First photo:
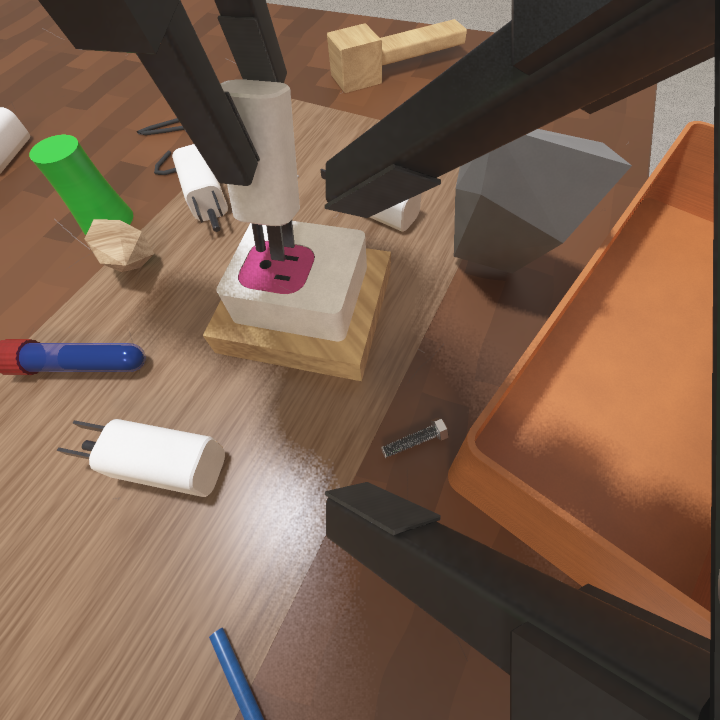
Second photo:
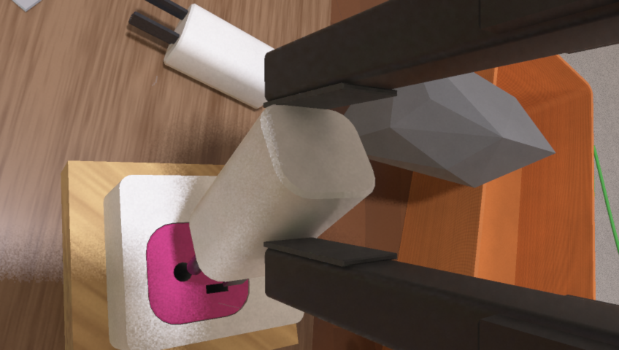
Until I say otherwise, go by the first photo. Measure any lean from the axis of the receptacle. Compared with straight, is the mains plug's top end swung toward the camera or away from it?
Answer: The top end is swung away from the camera.

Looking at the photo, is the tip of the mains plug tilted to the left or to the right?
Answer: To the left.

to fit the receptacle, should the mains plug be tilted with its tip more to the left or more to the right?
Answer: right
